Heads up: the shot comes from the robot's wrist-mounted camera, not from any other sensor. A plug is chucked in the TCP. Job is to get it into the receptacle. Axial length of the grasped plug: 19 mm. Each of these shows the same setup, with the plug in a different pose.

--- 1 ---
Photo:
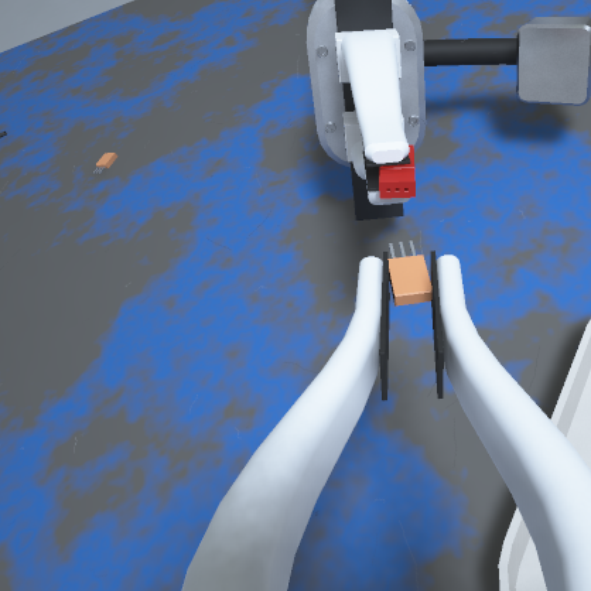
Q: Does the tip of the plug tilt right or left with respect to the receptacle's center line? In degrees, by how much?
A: Left, 9 degrees

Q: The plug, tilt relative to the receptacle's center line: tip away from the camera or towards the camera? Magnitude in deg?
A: Towards, 5 degrees

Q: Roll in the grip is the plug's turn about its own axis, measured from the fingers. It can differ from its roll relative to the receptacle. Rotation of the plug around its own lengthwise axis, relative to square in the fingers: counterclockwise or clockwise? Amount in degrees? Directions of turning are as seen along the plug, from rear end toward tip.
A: 0 degrees

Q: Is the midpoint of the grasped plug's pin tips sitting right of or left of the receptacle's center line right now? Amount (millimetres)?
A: Right, 0.9 mm

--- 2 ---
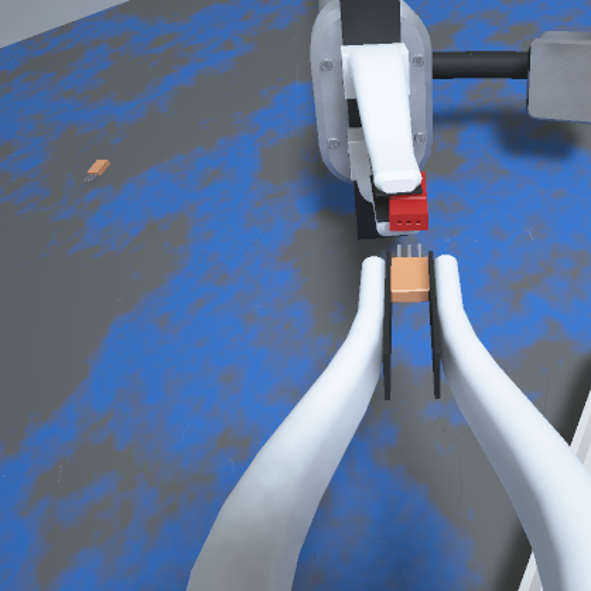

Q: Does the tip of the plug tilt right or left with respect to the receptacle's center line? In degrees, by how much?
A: 0 degrees

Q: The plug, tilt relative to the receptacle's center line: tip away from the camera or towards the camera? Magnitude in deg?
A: 0 degrees

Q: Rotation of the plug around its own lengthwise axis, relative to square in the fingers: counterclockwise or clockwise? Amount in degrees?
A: 0 degrees

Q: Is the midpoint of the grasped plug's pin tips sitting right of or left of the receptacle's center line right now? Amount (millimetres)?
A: 0.0 mm

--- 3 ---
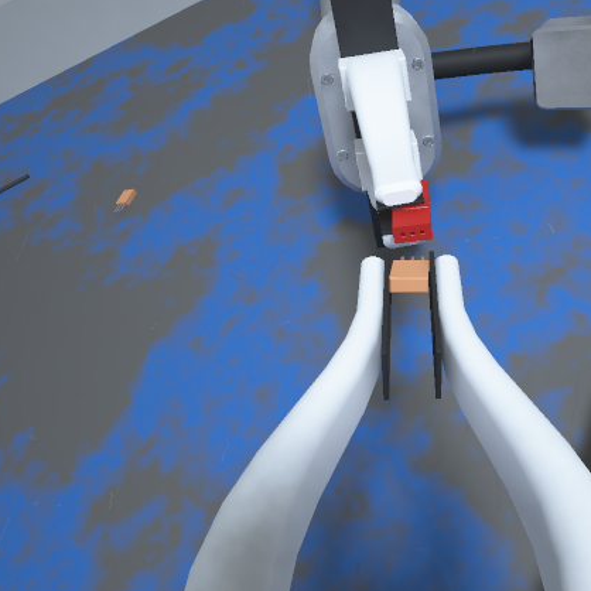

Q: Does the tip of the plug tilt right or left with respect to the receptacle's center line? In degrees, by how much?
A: Right, 3 degrees

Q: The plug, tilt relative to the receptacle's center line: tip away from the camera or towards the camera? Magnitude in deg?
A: Away, 19 degrees

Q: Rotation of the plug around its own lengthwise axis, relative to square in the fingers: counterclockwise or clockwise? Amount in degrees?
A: Clockwise, 1 degree

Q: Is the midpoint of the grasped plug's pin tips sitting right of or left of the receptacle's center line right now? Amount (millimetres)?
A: Left, 0.1 mm

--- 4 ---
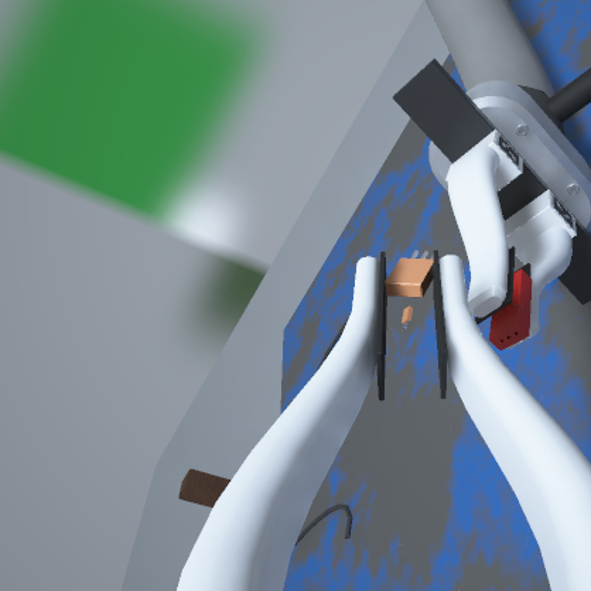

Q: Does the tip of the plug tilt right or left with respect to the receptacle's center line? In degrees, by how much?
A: Right, 6 degrees

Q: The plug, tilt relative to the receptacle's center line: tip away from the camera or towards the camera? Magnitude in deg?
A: Away, 10 degrees

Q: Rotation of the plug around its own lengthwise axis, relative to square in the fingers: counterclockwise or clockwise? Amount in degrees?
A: Counterclockwise, 5 degrees

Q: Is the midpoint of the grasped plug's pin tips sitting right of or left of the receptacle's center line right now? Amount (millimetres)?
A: Left, 24.8 mm

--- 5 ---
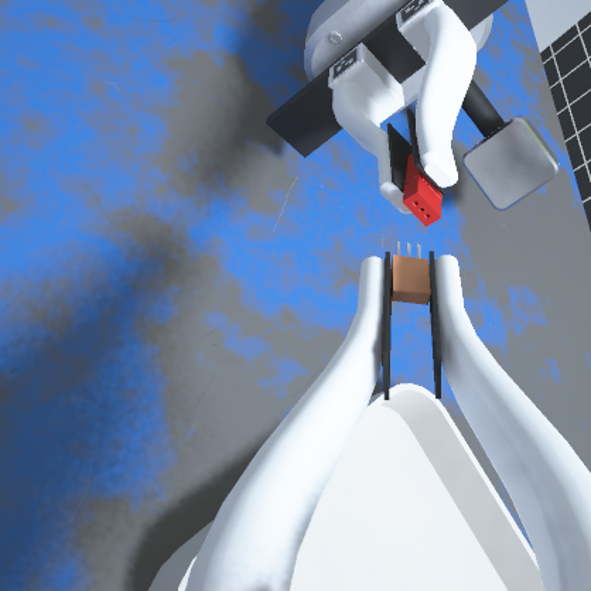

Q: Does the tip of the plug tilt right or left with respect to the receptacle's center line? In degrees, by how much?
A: Left, 5 degrees

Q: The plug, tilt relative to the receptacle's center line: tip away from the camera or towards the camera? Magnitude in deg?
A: Away, 1 degree

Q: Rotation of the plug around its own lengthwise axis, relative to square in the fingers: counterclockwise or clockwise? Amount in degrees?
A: Clockwise, 12 degrees

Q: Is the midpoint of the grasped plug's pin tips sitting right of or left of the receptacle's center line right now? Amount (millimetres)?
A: Left, 2.6 mm

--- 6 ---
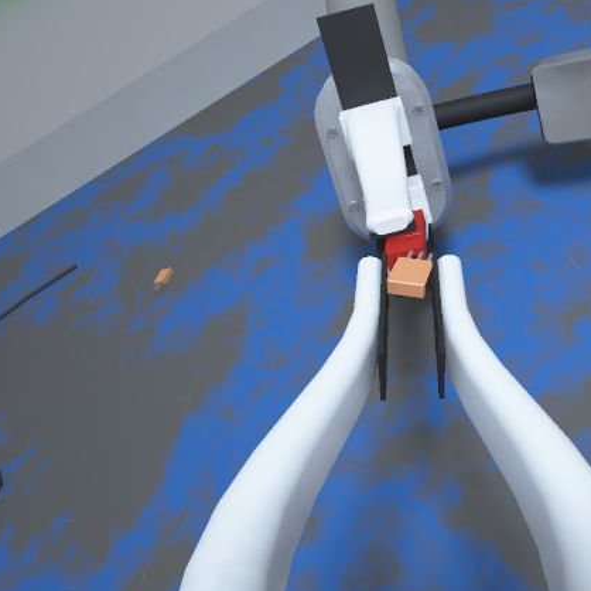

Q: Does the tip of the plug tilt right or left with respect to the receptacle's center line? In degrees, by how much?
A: Right, 11 degrees

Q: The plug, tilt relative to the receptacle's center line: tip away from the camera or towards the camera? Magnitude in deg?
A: Away, 4 degrees

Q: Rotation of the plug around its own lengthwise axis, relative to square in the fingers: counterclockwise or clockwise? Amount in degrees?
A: Clockwise, 4 degrees

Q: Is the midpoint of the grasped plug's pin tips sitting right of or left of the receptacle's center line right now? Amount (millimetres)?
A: Right, 4.1 mm

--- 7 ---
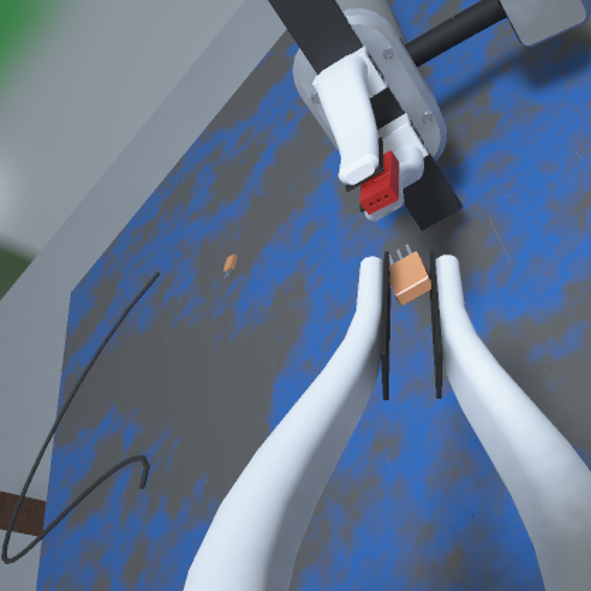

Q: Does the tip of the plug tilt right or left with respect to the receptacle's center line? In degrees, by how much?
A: Left, 11 degrees

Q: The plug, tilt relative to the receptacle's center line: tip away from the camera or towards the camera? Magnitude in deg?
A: Away, 7 degrees

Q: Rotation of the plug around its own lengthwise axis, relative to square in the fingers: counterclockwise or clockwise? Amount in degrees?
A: Counterclockwise, 26 degrees

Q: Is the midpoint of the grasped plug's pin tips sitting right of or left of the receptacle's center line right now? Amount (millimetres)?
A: Right, 5.7 mm

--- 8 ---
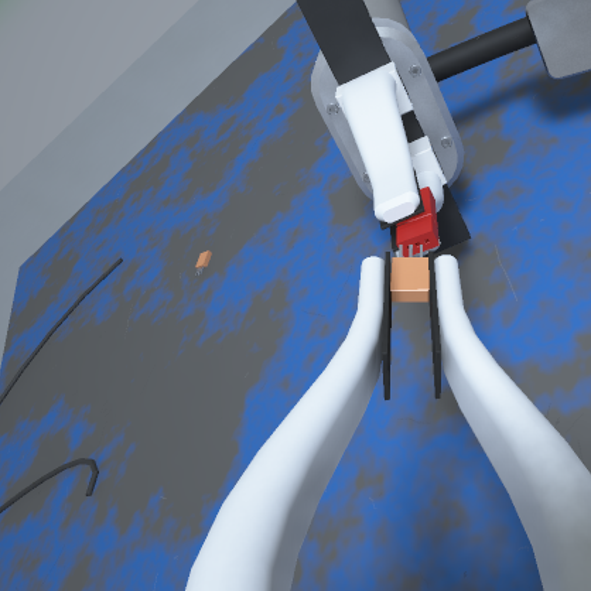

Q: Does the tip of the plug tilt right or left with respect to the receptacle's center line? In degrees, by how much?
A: Right, 2 degrees

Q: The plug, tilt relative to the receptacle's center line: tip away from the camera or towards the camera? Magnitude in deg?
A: 0 degrees

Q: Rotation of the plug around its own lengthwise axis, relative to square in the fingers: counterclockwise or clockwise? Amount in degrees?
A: 0 degrees

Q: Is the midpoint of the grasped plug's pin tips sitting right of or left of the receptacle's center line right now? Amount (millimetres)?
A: Left, 1.8 mm
